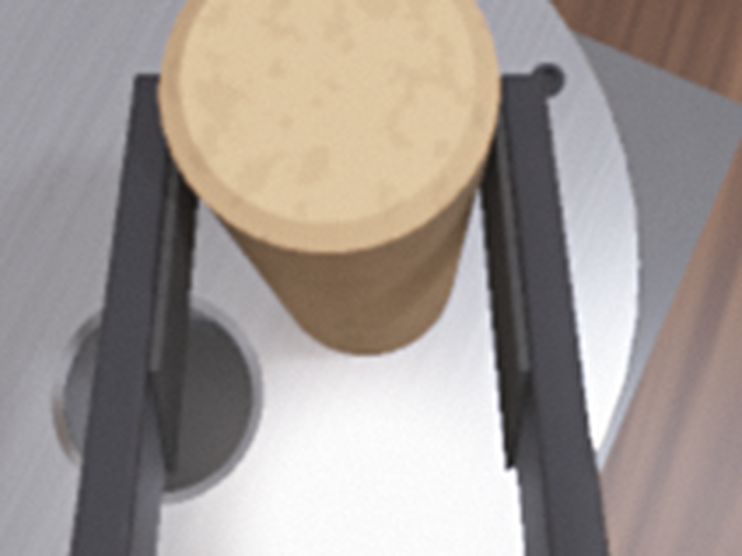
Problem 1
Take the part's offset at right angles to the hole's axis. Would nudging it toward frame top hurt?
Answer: Yes

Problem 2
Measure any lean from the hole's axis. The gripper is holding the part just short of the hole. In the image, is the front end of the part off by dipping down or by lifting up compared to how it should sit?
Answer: up

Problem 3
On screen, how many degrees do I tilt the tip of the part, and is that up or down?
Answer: 2°, down

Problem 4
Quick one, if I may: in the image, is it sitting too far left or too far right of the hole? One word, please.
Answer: right

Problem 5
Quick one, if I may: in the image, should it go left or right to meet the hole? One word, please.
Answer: left
